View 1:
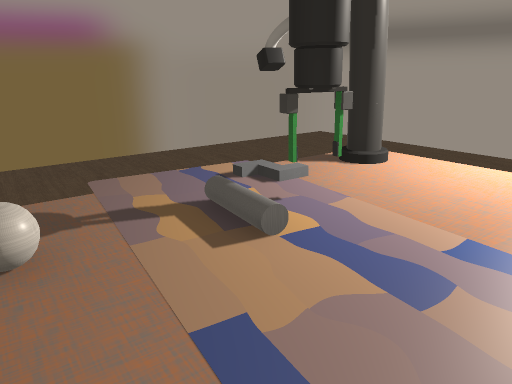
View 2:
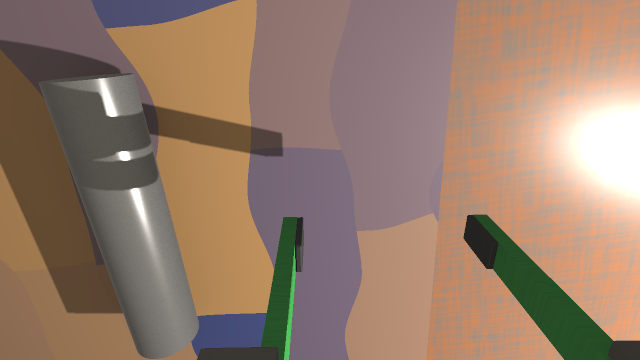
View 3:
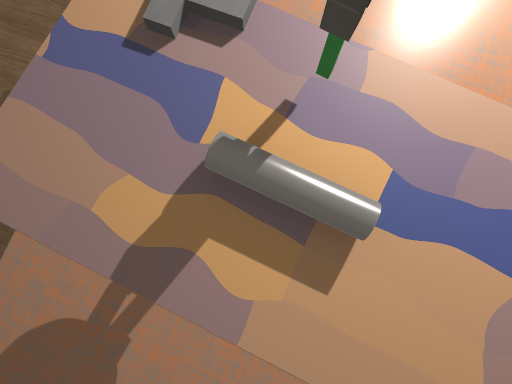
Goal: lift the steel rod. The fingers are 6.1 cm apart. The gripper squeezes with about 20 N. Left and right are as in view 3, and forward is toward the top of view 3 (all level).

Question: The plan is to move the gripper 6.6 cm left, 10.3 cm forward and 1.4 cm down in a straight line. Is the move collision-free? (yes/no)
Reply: yes
